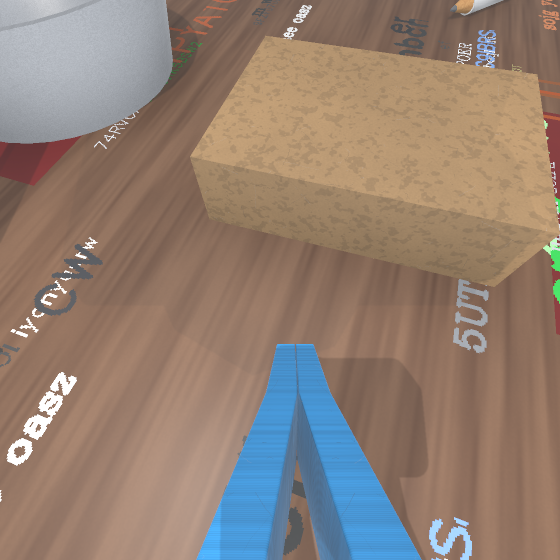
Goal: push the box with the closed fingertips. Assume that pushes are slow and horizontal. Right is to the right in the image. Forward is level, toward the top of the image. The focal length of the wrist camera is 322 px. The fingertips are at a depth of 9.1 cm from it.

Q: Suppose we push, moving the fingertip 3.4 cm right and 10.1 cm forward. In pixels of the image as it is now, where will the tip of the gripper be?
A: (368, 138)

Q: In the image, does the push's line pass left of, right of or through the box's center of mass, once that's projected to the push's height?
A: Through it

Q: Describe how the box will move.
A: It slides along with almost no turn.
